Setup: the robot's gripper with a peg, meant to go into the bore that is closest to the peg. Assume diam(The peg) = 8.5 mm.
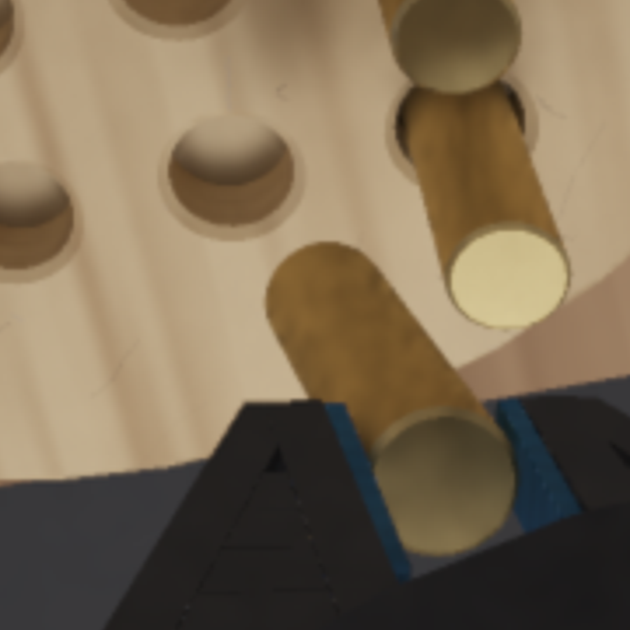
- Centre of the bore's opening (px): (231, 176)
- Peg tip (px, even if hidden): (324, 299)
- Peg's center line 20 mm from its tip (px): (393, 407)
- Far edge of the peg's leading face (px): (331, 351)
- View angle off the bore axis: 28°
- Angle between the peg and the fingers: 9°
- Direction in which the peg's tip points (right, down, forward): [-0.01, -0.15, 0.99]
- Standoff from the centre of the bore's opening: 23.5 mm
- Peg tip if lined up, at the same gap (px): (242, 332)
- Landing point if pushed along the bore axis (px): (302, 145)
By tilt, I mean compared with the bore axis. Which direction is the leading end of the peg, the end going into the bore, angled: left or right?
left
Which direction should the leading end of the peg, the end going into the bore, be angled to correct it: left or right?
right
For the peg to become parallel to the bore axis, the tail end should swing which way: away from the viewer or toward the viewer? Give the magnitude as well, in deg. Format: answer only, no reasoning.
12° away
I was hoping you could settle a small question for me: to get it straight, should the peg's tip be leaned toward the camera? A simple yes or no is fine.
Yes
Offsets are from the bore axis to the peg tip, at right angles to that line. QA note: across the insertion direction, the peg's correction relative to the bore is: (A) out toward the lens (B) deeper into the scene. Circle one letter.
B
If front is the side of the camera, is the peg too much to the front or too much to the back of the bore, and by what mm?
Too much to the front, 2.2 mm.
